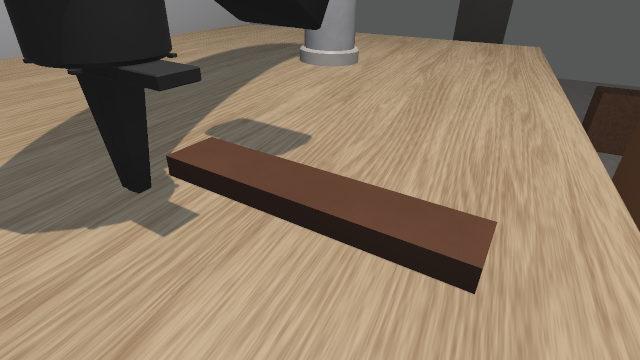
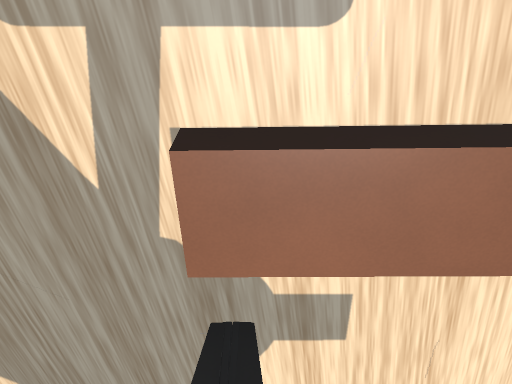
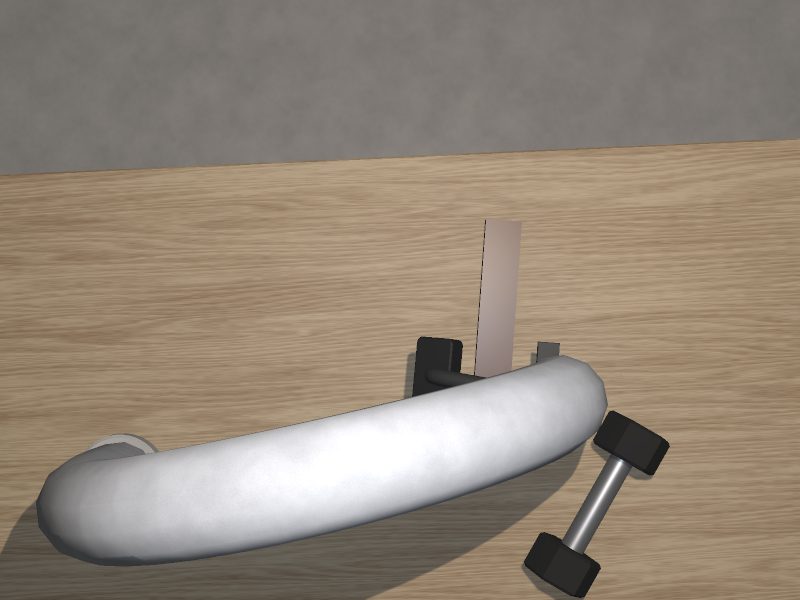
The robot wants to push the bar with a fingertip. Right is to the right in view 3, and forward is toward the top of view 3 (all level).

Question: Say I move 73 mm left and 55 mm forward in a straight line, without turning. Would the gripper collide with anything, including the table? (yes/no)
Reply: yes
